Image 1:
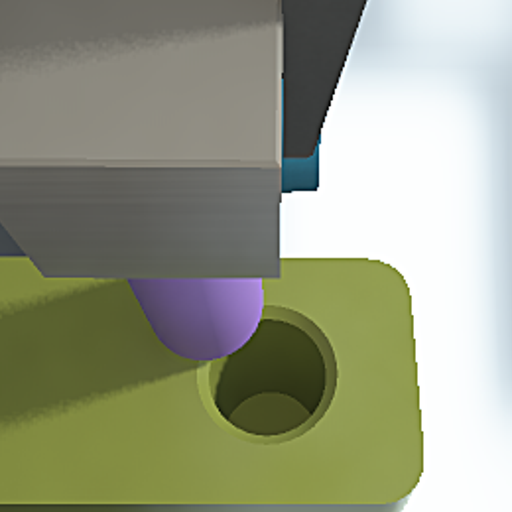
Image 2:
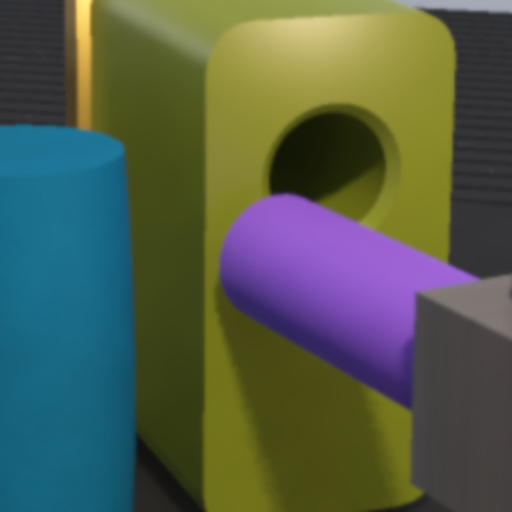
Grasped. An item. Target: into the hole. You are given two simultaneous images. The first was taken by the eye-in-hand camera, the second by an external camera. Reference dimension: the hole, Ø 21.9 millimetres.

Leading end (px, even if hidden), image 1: [206, 304]
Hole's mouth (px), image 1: [267, 371]
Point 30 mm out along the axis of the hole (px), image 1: [264, 308]
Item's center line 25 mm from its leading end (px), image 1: [195, 264]
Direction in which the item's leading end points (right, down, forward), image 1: [-0.01, 0.46, 0.89]
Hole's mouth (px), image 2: [332, 177]
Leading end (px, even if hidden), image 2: [271, 254]
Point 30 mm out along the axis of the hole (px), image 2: [409, 223]
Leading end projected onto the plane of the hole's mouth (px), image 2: [265, 250]
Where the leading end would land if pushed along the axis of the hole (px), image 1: [207, 309]
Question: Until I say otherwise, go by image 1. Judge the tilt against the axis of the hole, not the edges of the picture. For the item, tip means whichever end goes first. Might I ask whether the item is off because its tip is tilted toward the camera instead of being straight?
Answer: No
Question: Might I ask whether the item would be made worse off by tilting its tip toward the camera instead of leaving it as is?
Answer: No
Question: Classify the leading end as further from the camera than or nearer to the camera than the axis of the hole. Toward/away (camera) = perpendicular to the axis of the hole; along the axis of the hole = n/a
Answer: Further
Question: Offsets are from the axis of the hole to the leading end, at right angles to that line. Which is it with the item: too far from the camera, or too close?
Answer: Too far from the camera, 13.7 mm.
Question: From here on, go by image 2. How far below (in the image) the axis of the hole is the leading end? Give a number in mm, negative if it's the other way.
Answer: +11.4
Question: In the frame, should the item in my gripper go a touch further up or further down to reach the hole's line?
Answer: up
